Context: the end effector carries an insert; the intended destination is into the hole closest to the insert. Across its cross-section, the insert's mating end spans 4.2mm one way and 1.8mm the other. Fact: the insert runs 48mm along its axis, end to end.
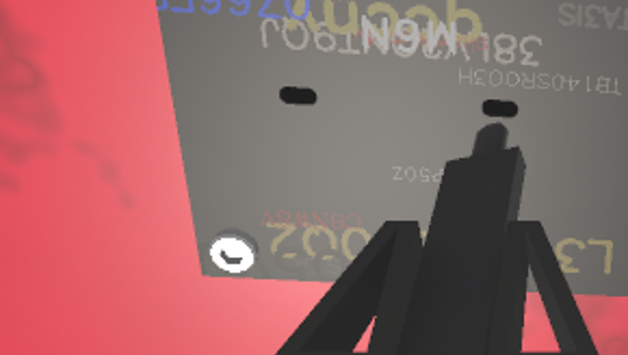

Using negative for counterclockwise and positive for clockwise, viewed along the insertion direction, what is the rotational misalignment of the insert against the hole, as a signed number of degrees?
-18.5°
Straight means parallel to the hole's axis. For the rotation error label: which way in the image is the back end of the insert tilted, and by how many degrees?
Left, 1.7°
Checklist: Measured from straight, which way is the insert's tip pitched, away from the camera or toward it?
The tip is pitched 2.1° toward the camera.
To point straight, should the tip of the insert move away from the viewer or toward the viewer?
away
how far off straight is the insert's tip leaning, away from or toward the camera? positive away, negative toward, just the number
-2.1°
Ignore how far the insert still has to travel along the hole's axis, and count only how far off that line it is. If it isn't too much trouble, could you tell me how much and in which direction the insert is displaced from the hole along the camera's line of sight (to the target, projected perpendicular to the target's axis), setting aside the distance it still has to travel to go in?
3 mm toward the camera
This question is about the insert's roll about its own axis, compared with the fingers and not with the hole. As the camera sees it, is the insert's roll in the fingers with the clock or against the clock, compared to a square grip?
against the clock
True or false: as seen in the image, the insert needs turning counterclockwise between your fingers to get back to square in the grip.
False
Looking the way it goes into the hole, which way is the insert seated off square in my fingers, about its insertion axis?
Counterclockwise
